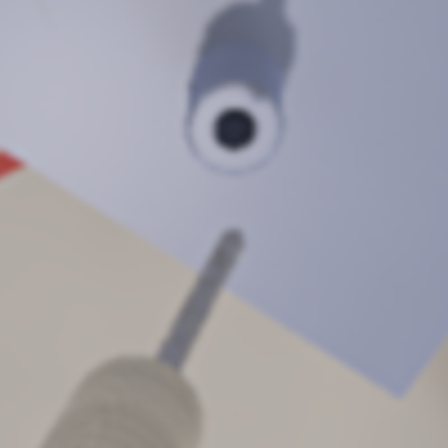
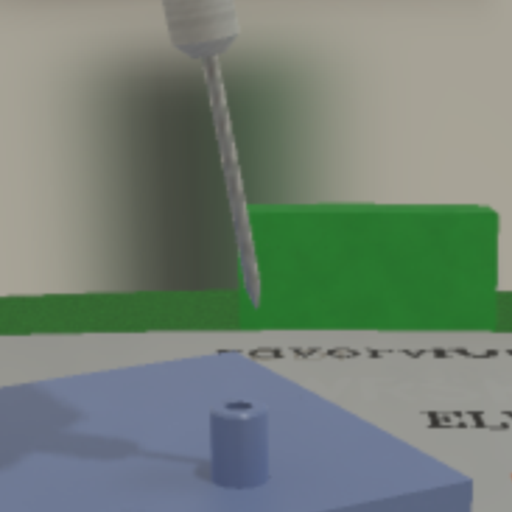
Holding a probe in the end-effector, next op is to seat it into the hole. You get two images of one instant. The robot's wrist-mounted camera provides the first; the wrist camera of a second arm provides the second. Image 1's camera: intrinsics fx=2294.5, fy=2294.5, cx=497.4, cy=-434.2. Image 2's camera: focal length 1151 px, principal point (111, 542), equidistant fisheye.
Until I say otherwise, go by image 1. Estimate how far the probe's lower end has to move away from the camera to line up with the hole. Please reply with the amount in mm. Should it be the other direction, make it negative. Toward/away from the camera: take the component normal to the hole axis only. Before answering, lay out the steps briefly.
Image 1: tip at (238, 229), hole at (234, 129)
Image 2: tip at (256, 308), hole at (238, 406)
Let g be the gap along the axis, d the offset away from image 1's camera, and s the offset to the right in image 1
s ≈ 0.5 mm
In image 1 it looks 6.8 mm out along the axis: 0.34 g + 0.94 d = 6.8
In image 2 it looks 11.7 mm out along the axis: 0.95 g - 0.16 d + 0.26 s = 11.7
Solving: g = 12.6 mm, d = 2.7 mm
So: -2.7
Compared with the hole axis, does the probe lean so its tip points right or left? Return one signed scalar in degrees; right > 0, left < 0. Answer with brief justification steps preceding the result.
Tip at (238, 229)
30 mm back along its center line: (146, 403)
If it were straight, that would be at (233, 439)
The difference has a component of 87.9 px left
At about 17.7 px/mm, that's 87.9 / 17.7 = 5.0 mm
Its back end leans asin(5.0 / 30) = 10° that way, so its tip points right
So: 10
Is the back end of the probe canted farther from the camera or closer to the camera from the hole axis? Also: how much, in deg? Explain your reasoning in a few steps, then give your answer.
Tip at (238, 229)
30 mm back along its center line: (146, 403)
If it were straight, that would be at (233, 439)
The difference has a component of 33.2 px closer to the camera
At about 16.73 px/mm, that's 33.2 / 16.73 = 2.0 mm
Its back end leans asin(2.0 / 30) = 4° that way, so its tip points farther from the camera
So: 4° closer
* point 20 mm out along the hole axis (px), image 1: (231, 235)
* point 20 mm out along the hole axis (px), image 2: (233, 247)
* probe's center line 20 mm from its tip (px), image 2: (227, 147)
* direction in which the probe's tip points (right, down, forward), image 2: [0.21, 0.85, 0.48]
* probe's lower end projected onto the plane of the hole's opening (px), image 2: (258, 408)
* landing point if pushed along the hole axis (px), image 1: (240, 163)
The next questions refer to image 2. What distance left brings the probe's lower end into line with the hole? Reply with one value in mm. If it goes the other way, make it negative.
2.5
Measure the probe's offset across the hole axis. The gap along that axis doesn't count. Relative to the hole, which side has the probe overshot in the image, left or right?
Right
